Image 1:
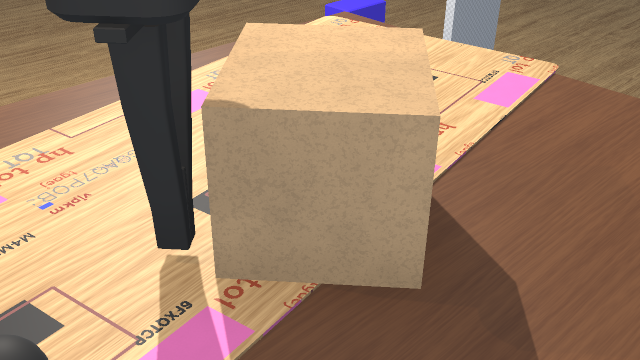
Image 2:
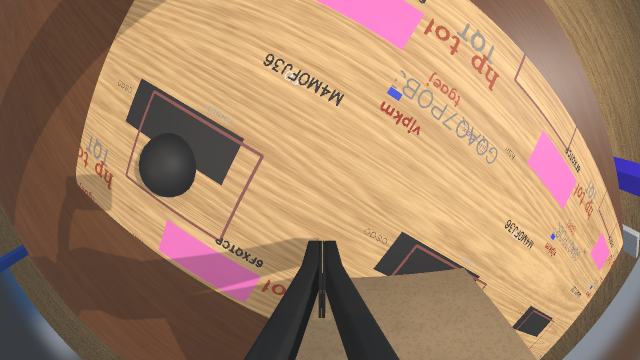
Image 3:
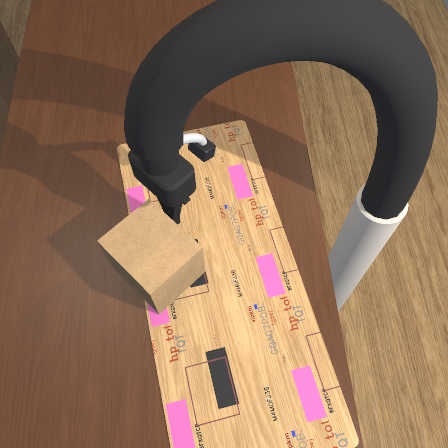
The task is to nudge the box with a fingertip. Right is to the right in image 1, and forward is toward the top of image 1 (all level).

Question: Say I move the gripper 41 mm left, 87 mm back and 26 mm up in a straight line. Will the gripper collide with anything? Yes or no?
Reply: No
